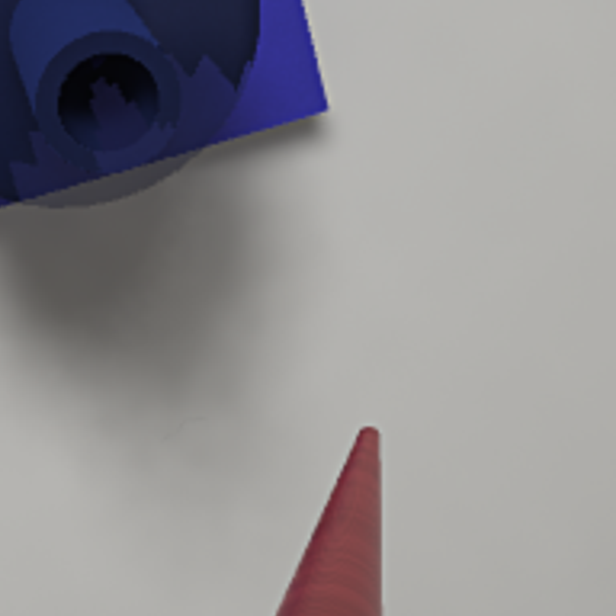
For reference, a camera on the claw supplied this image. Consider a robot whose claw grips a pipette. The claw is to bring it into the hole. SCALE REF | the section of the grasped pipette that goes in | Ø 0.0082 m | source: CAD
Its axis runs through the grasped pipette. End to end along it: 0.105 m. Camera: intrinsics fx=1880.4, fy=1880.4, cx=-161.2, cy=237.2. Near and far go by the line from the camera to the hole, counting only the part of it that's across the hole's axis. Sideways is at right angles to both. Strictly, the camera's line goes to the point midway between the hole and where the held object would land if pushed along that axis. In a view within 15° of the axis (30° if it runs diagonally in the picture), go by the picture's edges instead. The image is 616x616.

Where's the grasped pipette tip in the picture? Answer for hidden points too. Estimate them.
(369, 436)
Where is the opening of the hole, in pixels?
(108, 102)
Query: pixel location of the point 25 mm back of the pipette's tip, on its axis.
(334, 602)
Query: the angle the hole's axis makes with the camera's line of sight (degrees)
15 degrees
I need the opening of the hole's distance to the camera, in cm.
21.0 cm
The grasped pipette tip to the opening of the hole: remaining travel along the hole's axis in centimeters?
7.10 cm
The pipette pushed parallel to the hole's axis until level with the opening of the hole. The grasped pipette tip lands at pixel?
(207, 179)
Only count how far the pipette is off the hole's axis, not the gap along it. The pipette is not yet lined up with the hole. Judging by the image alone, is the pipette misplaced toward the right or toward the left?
Toward the right
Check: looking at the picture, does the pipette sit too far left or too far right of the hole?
Too far right
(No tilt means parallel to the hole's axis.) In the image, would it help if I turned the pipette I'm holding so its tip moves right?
No
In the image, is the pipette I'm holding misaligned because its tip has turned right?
Yes
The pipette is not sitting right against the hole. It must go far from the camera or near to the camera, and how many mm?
Near to the camera, by 13.5 mm.
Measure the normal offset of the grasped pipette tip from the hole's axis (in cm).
1.45 cm
